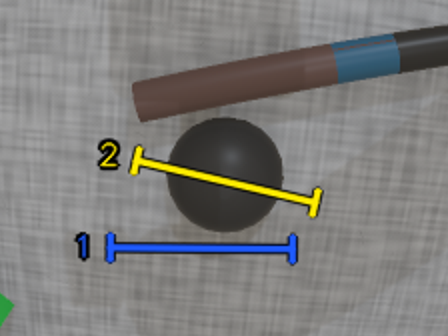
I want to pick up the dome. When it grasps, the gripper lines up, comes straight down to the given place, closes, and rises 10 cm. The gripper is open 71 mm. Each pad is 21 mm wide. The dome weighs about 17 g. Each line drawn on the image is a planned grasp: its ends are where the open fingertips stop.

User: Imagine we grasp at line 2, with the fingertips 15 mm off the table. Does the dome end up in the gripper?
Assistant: No
